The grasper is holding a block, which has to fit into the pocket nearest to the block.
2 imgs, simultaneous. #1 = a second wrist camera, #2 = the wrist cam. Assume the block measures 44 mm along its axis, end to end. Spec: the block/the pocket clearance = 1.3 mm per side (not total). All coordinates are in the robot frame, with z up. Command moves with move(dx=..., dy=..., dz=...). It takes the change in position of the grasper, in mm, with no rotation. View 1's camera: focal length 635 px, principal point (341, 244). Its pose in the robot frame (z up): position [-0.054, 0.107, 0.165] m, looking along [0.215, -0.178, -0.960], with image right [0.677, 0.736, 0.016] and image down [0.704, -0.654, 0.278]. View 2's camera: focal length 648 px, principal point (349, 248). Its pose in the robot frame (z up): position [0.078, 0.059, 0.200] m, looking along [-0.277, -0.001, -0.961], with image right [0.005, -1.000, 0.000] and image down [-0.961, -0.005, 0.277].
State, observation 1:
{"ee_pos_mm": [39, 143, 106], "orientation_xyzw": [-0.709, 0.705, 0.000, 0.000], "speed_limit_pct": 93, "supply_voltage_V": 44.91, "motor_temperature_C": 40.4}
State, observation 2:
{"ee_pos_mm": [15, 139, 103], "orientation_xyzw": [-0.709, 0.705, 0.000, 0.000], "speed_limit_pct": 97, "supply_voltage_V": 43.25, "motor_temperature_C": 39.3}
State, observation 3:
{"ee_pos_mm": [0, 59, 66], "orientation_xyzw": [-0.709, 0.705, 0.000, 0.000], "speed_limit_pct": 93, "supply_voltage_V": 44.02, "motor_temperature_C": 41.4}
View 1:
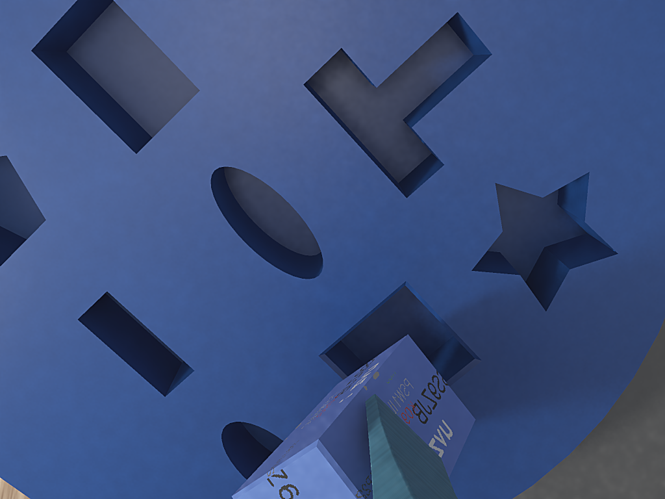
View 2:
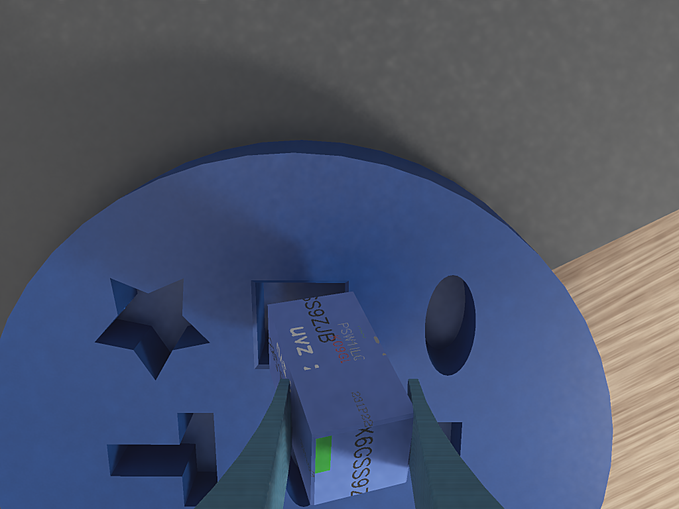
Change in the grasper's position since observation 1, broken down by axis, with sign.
[-39, -84, -40]

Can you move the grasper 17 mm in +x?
move(dx=17, dy=0, dz=0)
